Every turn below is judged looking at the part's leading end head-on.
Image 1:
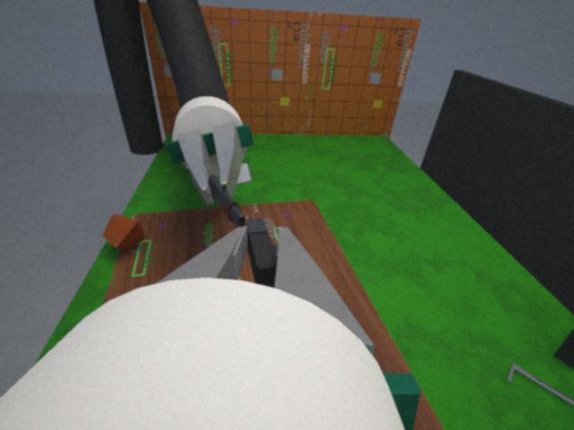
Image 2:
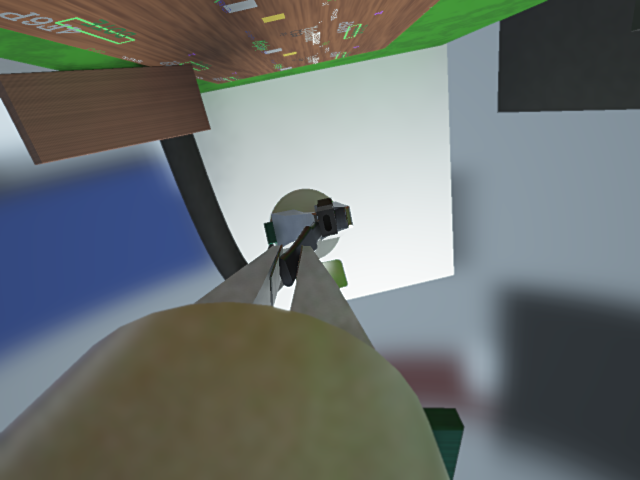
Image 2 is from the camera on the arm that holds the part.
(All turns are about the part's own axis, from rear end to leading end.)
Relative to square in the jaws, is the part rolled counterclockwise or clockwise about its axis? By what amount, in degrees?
Clockwise, 17.9°
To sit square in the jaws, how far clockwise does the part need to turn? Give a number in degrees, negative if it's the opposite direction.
-17.9
